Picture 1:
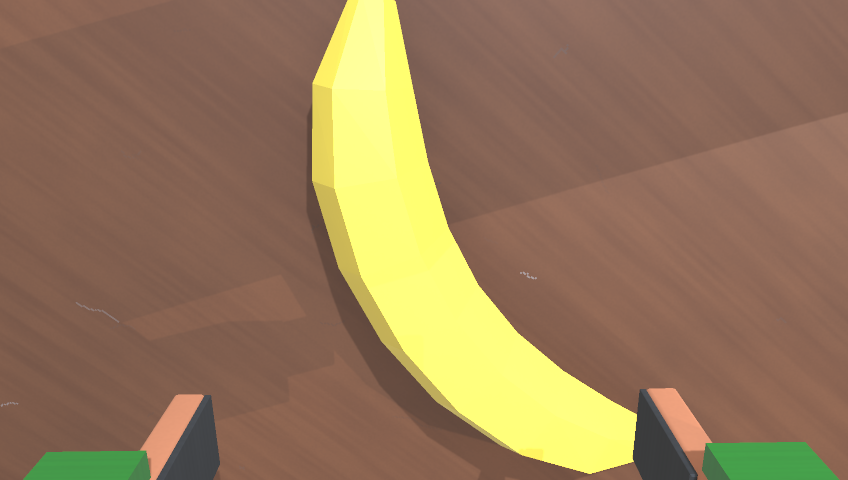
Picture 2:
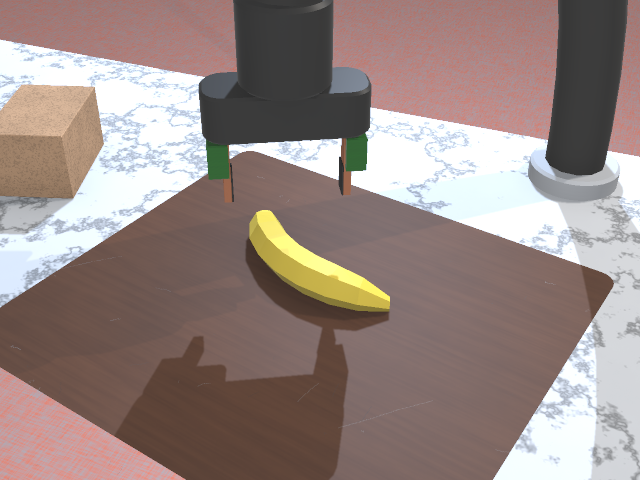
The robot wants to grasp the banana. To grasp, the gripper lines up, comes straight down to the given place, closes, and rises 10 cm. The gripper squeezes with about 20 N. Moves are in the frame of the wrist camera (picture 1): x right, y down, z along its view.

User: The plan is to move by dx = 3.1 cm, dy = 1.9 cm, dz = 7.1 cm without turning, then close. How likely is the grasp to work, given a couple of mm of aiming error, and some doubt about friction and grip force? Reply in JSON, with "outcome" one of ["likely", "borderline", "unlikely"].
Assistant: {"outcome": "unlikely"}
